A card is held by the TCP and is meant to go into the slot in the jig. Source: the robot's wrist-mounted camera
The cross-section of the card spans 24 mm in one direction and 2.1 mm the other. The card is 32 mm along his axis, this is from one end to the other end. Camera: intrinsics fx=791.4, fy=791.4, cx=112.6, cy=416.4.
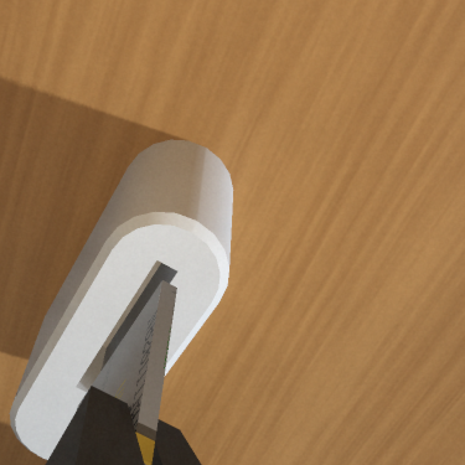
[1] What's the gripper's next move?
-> Shift the card 0.6 mm left and 2.5 mm away from the camera. Then guide it straight in.
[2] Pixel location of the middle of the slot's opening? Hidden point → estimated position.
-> [123, 333]
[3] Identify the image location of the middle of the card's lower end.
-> [124, 350]
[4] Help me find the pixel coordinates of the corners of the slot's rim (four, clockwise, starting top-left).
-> [156, 260], [178, 271], [94, 396], [75, 386]
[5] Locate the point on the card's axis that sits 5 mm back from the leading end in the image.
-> [119, 372]
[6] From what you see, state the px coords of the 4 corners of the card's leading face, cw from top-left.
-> [162, 279], [177, 287], [91, 411], [77, 405]
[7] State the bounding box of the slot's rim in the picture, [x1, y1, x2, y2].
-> [75, 260, 178, 396]
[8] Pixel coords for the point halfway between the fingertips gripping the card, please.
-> [105, 453]
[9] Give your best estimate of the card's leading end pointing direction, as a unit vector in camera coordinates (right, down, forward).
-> [0.14, -0.64, 0.76]
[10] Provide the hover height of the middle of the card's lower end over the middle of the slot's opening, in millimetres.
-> 7.3
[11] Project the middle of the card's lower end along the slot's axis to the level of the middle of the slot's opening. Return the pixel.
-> [130, 319]
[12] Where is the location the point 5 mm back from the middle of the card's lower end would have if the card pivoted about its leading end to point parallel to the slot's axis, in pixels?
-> [119, 372]
